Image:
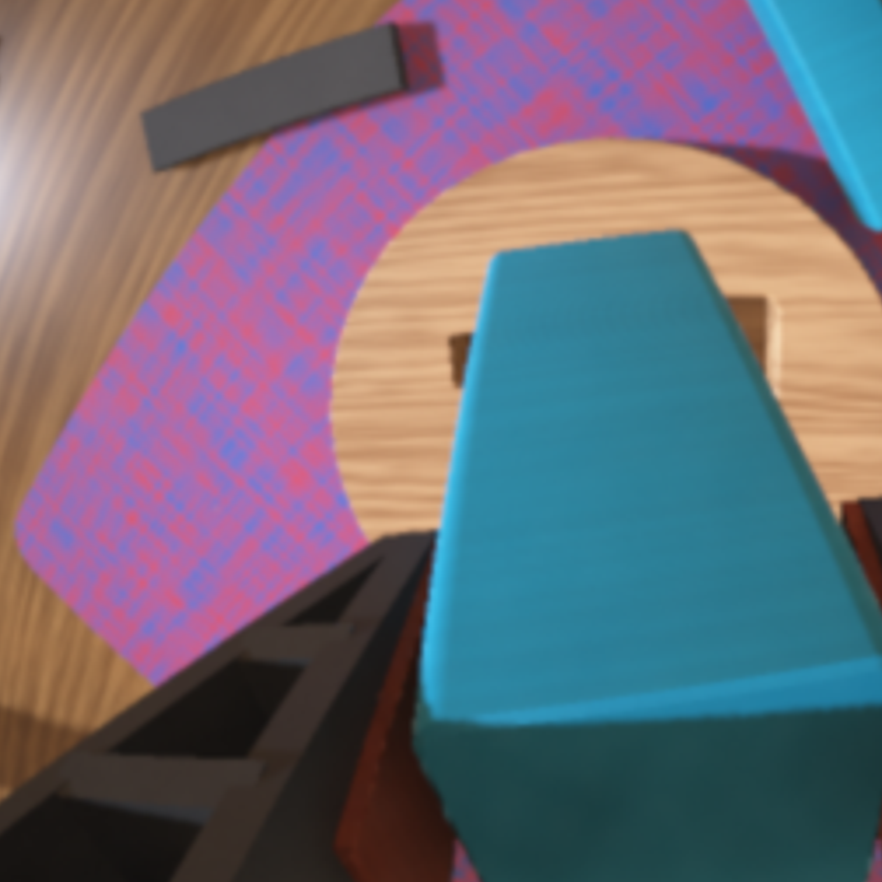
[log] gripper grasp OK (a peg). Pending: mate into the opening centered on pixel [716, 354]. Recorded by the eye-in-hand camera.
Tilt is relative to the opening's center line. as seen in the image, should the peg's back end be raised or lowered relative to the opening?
it should be raised.
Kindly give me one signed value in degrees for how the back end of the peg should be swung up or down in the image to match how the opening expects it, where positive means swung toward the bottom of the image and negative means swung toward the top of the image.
-9.6°
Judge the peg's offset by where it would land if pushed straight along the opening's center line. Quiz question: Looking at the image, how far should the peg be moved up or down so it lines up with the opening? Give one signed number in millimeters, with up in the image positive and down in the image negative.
-26.9 mm
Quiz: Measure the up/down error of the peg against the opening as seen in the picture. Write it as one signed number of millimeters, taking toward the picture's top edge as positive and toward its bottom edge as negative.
+26.9 mm
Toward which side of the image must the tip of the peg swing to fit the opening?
Right
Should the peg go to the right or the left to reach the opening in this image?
The right
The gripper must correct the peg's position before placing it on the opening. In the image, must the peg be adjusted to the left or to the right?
To the right
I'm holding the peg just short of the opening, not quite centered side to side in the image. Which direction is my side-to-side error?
Leftward.
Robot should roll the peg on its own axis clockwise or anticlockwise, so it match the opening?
clockwise
